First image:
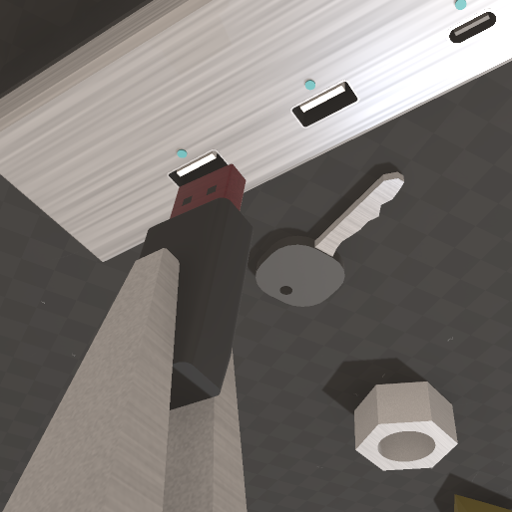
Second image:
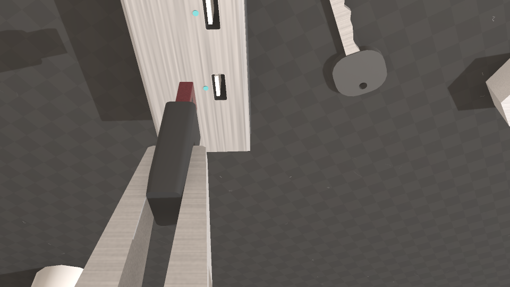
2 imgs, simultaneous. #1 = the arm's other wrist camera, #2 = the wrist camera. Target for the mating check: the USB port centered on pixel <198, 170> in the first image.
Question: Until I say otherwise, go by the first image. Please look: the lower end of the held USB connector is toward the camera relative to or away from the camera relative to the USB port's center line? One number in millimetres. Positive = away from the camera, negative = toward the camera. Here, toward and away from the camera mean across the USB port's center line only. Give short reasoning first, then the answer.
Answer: The first image: tip at (212, 183), USB port at (198, 170)
The second image: tip at (188, 95), USB port at (219, 87)
Let g be the gap along the axis, d the offset away from the first image's camera, and s the offset to the right in the first image
s ≈ 3.1 mm
In the first image it looks 1.8 mm out along the axis: 0.63 g + 0.78 d - 0.01 s = 1.8
In the second image it looks -10.0 mm across the axis (right is positive): 0.8 d + 0.6 s = -10.0
Solving: g = 21.3 mm, d = -14.8 mm
=> -14.8

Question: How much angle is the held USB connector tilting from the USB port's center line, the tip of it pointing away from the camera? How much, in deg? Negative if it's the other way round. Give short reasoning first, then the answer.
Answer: If it were straight, the held USB connector would be seen about 40° from end-on
It's seen about 41° from end-on
Its tail end leans 41 - 40 = 1° away from the camera, so its tip points toward the camera
=> -1

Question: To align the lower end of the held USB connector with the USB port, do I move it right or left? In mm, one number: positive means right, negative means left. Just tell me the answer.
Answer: -3.1

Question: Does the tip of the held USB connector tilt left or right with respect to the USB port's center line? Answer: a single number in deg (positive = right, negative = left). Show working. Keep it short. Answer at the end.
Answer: Tip at (212, 183)
30 mm back along its center line: (180, 309)
If it were straight, that would be at (191, 308)
The difference has a component of 11.0 px left
At about 6.71 px/mm, that's 11.0 / 6.71 = 1.6 mm
Its tail end leans asin(1.6 / 30) = 3° that way, so its tip points right
=> +3
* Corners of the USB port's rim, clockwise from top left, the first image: (167, 174), (214, 149), (229, 166), (182, 190)
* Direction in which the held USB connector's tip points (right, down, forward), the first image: [0.05, -0.72, 0.69]
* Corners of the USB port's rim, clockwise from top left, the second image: (211, 74), (224, 74), (227, 99), (214, 100)
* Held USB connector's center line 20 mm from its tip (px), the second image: (180, 139)
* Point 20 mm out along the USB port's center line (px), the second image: (216, 120)
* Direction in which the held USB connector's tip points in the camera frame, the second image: [0.01, -0.74, 0.67]
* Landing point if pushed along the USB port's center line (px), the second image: (194, 60)
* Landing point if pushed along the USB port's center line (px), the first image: (223, 116)
